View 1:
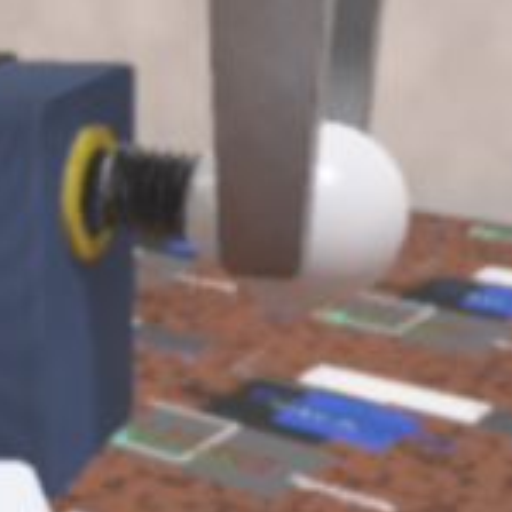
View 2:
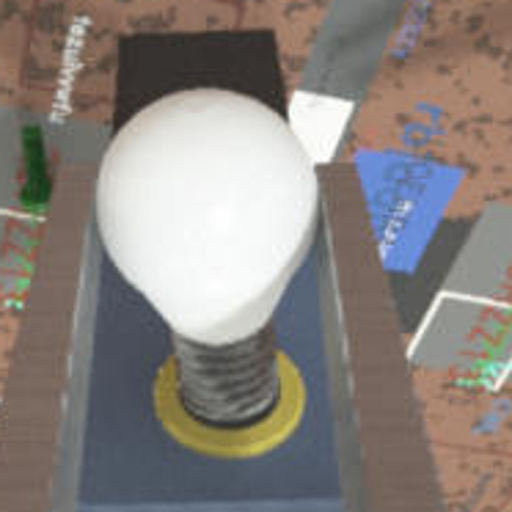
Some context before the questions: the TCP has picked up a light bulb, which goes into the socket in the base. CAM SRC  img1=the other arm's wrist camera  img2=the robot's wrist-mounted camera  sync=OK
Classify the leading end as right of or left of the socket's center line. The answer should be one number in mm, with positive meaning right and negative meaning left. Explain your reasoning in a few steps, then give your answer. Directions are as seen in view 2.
Leading end at (228, 385), socket at (228, 388)
Gap along the axis ≈ 2.0 mm
Pushed straight in, it lands at (229, 395)
Its miss has a component of 0.2 px right
Scale that way ≈ 7.26 px/mm
Offset = 0.2 / 7.26 = 0.0 mm
=> 0.0

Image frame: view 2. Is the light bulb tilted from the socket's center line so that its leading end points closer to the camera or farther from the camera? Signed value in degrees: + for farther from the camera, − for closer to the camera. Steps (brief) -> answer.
Leading end at (228, 385)
30 mm back along its center line: (207, 203)
If it were straight, that would be at (226, 217)
The difference has a component of 15.8 px farther from the camera
At about 5.35 px/mm, that's 15.8 / 5.35 = 3.0 mm
Its back end leans asin(3.0 / 30) = 6° that way, so its leading end points closer to the camera
=> -6

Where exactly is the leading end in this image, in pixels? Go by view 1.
(109, 186)

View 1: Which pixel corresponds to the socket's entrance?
(97, 193)

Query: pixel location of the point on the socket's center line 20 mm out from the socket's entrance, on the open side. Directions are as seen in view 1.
(223, 202)

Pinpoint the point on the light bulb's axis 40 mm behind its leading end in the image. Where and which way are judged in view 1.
(376, 227)

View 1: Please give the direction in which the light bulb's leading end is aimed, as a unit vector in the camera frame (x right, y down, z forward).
[-0.92, -0.21, 0.33]

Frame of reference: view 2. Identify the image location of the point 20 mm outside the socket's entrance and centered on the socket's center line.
(227, 283)

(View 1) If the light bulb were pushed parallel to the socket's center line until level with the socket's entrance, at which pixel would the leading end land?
(97, 185)

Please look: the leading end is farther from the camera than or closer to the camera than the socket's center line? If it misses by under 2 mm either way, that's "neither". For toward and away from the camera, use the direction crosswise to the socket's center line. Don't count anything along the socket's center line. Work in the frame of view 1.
neither

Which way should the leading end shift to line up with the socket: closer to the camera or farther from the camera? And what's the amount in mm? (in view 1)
farther, 0.3 mm
